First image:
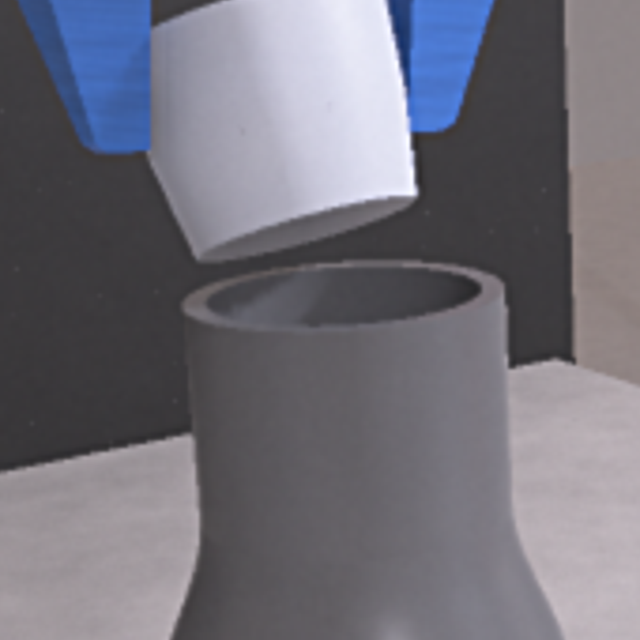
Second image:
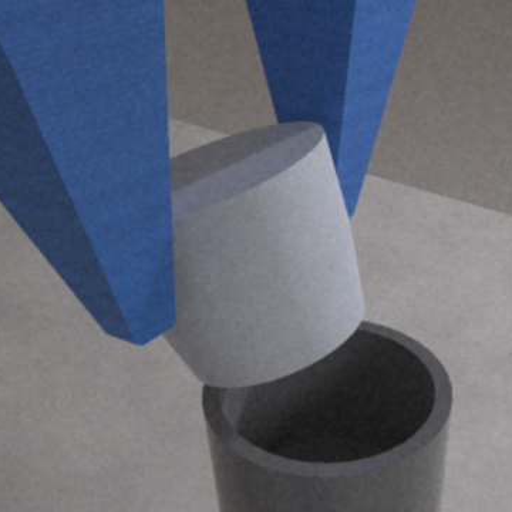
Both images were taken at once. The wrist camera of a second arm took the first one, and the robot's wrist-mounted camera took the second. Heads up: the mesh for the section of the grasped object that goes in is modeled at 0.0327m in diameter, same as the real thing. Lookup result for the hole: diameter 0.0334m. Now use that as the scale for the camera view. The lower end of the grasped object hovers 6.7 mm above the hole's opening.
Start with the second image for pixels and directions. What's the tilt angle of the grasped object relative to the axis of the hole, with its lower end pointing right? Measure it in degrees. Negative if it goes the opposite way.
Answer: 19
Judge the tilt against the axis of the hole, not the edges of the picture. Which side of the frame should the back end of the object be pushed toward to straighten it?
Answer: Right
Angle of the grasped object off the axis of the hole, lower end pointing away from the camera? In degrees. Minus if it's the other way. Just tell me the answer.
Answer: -9
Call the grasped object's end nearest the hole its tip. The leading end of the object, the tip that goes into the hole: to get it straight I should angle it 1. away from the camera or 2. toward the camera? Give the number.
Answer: 1
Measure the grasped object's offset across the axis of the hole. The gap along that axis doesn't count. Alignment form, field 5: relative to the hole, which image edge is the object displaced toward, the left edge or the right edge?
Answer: Left edge
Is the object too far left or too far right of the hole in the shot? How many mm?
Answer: Left, 7.4 mm
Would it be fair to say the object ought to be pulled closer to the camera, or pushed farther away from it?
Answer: pulled
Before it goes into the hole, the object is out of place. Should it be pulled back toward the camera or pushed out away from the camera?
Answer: Pulled back
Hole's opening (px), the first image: (343, 294)
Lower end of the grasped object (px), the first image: (307, 229)
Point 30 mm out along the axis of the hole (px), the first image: (329, 43)
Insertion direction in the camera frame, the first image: [0.05, 0.97, 0.23]
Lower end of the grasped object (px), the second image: (278, 334)
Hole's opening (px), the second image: (329, 388)
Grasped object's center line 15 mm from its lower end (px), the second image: (238, 246)
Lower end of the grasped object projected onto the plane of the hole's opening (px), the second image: (280, 368)
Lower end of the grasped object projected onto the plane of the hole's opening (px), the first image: (310, 281)
